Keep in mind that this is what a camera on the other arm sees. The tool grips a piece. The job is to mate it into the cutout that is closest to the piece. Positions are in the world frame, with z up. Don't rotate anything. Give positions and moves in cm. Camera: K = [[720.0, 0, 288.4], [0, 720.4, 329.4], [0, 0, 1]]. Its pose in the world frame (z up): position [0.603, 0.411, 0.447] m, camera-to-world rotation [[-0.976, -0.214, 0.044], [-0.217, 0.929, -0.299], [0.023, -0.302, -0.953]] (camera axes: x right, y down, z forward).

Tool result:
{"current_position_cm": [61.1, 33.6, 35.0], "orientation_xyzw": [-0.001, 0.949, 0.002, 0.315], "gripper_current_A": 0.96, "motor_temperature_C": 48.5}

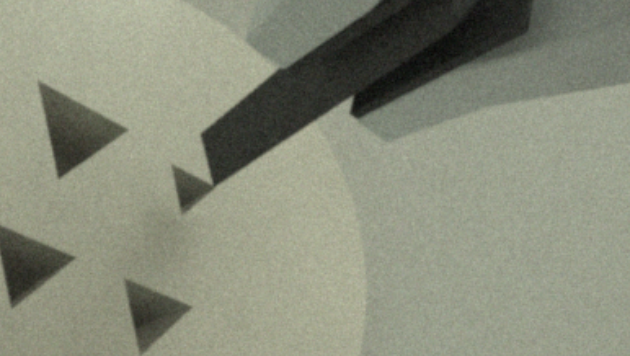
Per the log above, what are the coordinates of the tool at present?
[61.1, 33.6, 35.0]
